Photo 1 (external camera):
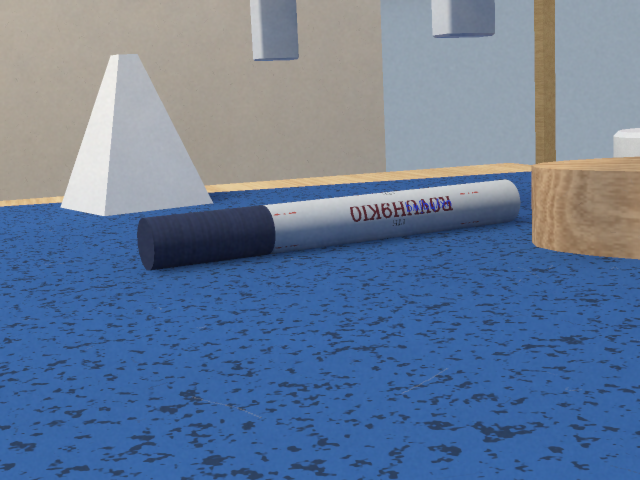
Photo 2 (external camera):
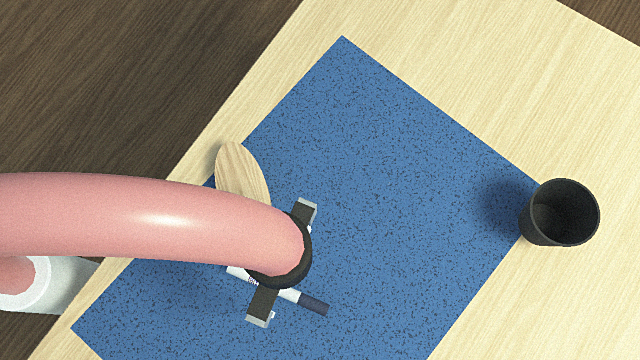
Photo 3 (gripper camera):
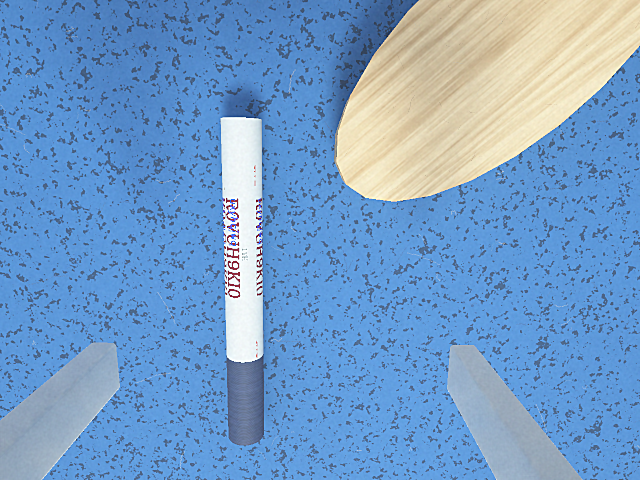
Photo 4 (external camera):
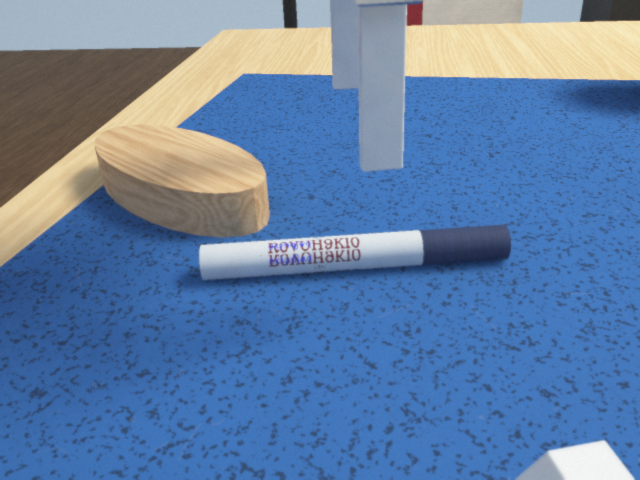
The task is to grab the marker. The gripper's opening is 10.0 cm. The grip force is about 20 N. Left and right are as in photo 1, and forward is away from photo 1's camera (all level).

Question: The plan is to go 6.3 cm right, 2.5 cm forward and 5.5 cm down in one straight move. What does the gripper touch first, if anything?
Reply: The oval wooden block
